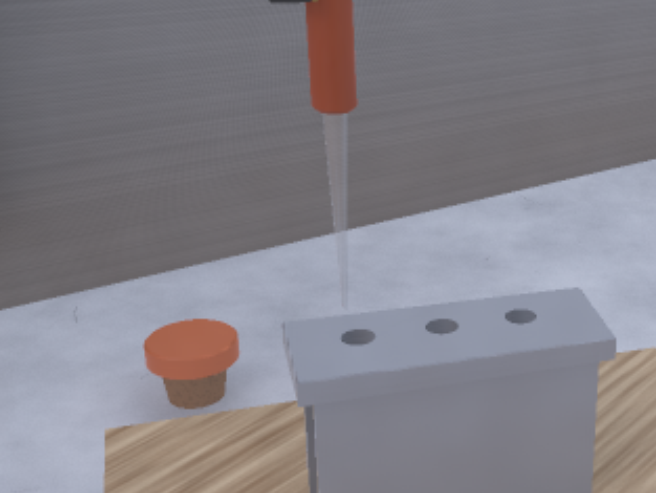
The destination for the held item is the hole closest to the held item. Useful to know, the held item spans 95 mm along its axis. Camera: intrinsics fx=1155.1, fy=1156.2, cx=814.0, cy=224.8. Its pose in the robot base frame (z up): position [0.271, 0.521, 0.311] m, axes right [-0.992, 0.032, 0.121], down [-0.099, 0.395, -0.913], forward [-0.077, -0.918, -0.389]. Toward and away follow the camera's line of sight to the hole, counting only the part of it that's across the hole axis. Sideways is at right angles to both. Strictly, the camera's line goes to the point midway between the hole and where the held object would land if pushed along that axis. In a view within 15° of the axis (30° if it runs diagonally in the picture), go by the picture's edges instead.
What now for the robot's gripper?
Shift the held item 3 mm right and 3 mm away from the camera. Then slide it straight in.
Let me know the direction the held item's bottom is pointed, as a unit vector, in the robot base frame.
[-0.01, 0.01, -1.00]
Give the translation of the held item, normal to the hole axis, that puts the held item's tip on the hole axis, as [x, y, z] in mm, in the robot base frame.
[-1.5, -3.9, 0.0]
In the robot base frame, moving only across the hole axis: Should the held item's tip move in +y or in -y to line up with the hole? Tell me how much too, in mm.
4 mm -y
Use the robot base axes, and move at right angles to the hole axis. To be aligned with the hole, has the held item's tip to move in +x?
No
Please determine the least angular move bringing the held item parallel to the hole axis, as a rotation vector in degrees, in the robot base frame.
[-1, -1, 0]
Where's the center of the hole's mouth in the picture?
(358, 337)
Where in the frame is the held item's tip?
(344, 308)
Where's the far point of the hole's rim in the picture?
(357, 329)
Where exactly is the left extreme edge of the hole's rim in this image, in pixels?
(340, 338)
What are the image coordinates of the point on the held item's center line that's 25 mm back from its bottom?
(339, 208)
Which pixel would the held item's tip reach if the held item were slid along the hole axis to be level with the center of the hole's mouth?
(346, 344)
